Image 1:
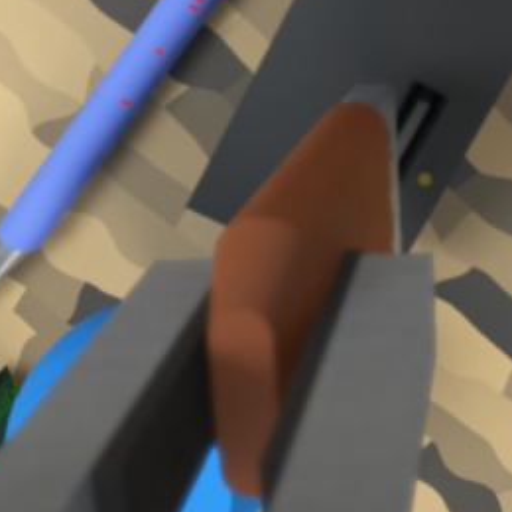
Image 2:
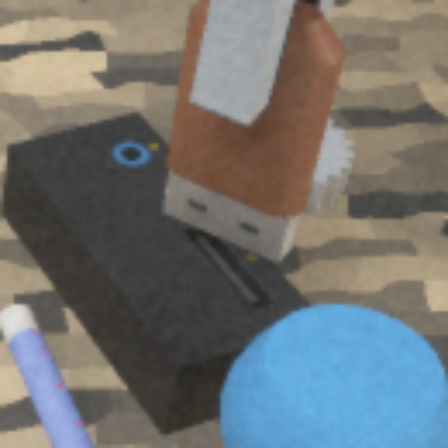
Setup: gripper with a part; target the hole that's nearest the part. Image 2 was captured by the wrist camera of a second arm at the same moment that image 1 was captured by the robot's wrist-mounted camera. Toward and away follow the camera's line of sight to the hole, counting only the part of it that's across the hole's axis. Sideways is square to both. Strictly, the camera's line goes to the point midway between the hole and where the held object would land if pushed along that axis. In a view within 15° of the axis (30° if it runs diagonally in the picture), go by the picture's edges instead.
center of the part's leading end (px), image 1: [379, 171]
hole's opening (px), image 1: [391, 161]
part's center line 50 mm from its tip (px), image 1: [256, 386]
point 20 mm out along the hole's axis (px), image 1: [369, 220]
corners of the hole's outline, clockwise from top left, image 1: [415, 80], [449, 97], [369, 240], [335, 223]
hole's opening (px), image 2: [227, 265]
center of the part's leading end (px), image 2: [225, 230]
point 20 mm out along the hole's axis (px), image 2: [247, 189]
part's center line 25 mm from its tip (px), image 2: [245, 130]
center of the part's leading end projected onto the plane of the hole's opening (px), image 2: [217, 262]
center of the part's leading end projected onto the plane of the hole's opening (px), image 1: [388, 149]
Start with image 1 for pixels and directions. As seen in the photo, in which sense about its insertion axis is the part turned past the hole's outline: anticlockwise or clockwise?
anticlockwise
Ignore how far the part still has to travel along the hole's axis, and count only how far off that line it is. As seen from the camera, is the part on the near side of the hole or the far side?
near
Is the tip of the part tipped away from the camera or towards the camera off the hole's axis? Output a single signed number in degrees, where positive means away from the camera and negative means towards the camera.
0
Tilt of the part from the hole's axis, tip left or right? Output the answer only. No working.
right
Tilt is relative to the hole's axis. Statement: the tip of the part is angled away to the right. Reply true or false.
true
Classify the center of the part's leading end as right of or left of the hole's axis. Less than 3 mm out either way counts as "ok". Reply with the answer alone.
ok
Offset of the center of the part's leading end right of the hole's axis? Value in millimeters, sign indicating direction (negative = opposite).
-1
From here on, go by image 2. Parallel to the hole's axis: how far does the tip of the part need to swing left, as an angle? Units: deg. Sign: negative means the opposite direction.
2
